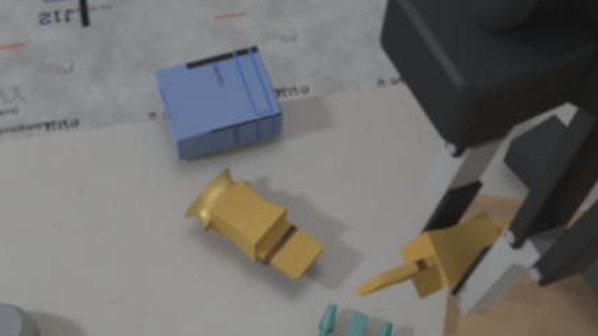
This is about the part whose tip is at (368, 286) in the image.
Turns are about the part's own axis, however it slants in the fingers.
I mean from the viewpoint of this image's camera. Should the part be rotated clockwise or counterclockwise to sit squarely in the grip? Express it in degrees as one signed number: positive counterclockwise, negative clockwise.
16

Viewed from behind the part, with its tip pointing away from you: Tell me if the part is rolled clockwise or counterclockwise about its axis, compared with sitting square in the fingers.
Counterclockwise

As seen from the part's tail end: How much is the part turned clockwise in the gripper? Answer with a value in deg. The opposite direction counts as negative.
-16
